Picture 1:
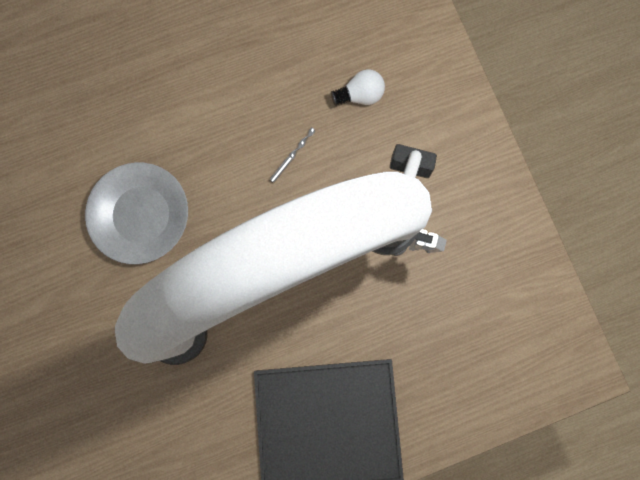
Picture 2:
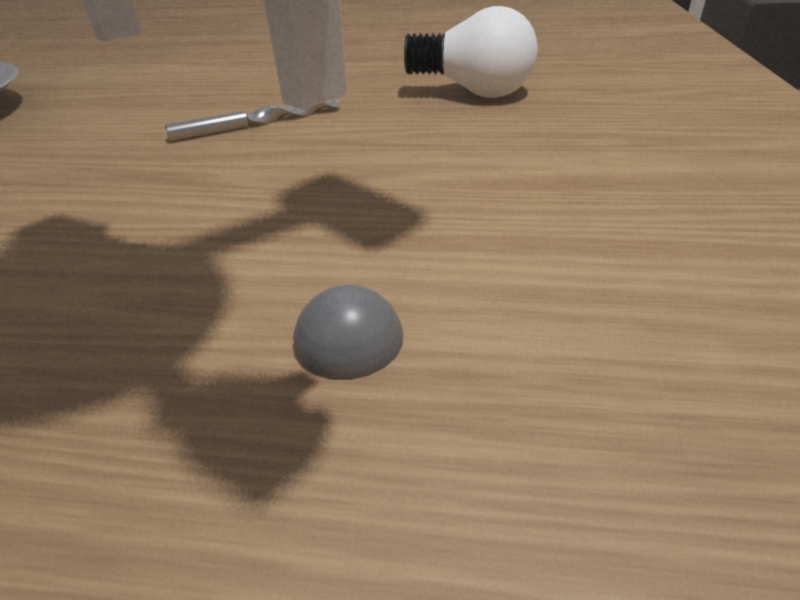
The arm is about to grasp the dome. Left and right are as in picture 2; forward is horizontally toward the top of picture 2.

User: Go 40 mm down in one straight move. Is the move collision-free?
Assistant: Yes
